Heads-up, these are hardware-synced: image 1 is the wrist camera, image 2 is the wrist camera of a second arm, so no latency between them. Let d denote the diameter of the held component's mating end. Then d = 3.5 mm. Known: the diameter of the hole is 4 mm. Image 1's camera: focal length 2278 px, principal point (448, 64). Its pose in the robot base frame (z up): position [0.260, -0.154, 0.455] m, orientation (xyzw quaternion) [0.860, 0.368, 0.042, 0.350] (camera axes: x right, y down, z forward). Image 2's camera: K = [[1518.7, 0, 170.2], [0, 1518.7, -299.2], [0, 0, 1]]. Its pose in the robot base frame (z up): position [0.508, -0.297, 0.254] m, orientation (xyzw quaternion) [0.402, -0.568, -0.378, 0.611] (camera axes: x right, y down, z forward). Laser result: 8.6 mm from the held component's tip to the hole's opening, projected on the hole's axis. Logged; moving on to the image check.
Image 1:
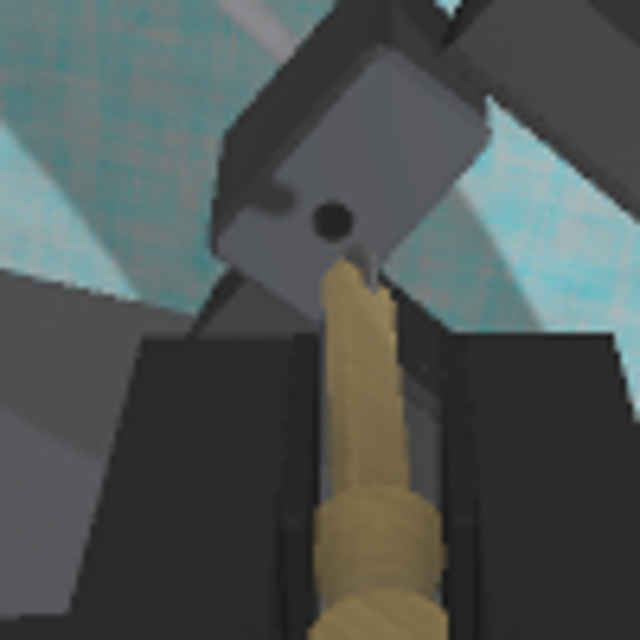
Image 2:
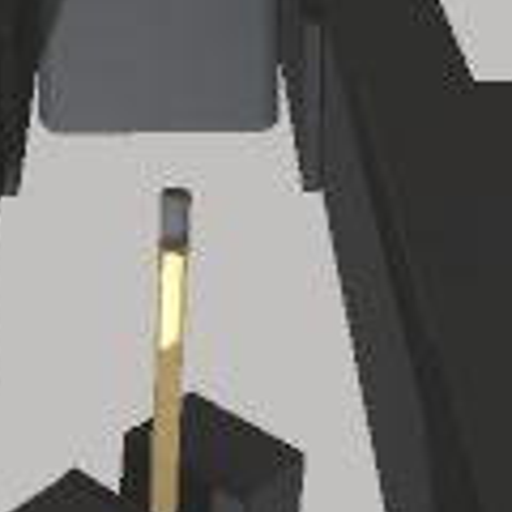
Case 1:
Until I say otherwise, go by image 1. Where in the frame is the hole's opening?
(331, 221)
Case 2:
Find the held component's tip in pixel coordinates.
(355, 260)
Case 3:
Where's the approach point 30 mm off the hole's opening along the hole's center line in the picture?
(326, 378)
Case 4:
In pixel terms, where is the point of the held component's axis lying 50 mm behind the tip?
(376, 551)
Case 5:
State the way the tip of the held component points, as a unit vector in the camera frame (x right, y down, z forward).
[-0.07, -0.33, 0.94]
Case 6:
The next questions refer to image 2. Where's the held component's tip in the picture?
(176, 192)
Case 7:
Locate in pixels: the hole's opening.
(188, 114)
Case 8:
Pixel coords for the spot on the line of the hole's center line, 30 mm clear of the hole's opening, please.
(191, 363)
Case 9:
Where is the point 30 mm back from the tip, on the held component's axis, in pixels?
(165, 442)
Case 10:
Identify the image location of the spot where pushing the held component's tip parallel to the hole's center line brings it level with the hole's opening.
(175, 119)
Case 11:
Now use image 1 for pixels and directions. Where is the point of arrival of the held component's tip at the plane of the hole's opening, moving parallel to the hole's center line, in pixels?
(356, 220)
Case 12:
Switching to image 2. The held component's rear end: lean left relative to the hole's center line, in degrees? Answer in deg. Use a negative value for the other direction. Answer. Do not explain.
3
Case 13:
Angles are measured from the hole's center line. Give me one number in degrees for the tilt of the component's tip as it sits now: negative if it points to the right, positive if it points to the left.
-3°
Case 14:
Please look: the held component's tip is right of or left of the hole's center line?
Left
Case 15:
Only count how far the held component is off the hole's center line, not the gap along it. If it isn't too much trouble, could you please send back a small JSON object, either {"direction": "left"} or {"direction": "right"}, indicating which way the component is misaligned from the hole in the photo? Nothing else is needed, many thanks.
{"direction": "left"}
